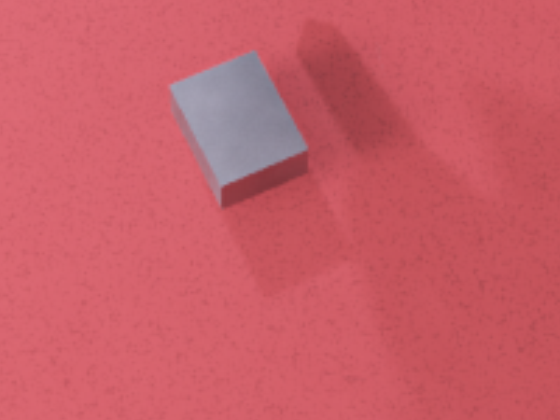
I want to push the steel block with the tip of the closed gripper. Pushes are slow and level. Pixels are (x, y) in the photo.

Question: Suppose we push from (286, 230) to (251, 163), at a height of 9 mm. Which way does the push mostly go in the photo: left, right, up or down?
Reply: up

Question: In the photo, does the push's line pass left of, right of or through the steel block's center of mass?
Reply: Through it

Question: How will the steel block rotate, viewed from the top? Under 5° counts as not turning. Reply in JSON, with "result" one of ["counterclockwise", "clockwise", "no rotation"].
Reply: {"result": "no rotation"}
